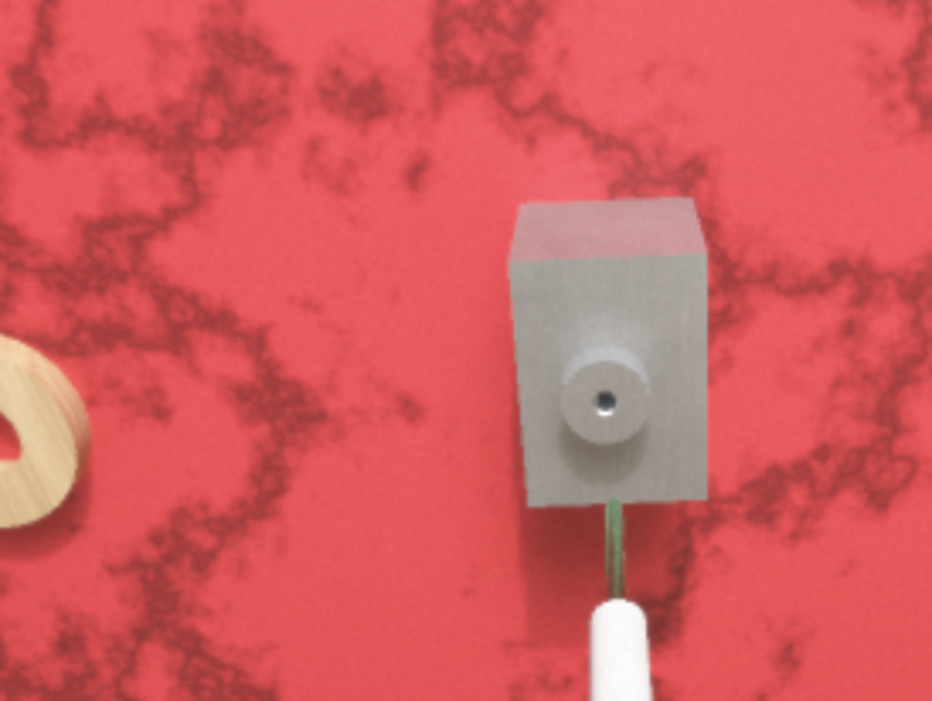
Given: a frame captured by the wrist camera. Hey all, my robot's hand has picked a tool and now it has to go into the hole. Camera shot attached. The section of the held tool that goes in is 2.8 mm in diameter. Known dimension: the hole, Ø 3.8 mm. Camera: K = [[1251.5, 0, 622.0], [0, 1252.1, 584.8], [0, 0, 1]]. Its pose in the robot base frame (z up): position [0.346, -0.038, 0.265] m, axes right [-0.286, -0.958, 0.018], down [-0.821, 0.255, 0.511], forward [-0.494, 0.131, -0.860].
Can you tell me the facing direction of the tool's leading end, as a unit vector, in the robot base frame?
[0.00, 0.00, -1.00]
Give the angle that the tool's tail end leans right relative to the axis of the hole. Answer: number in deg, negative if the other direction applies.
0.3
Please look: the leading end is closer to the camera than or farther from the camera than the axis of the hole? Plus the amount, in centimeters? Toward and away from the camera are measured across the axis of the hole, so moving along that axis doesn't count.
0.00 cm
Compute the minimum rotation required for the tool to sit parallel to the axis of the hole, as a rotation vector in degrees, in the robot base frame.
[0, 0, 0]
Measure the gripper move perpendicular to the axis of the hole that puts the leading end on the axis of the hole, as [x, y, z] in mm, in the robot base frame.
[0.3, 0.9, 0.0]
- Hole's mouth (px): [605, 403]
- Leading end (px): [613, 497]
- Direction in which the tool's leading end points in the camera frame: [-0.02, -0.51, 0.86]
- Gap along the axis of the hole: 3.83 cm
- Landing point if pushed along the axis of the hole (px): [610, 403]
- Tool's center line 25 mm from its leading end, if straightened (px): [615, 577]
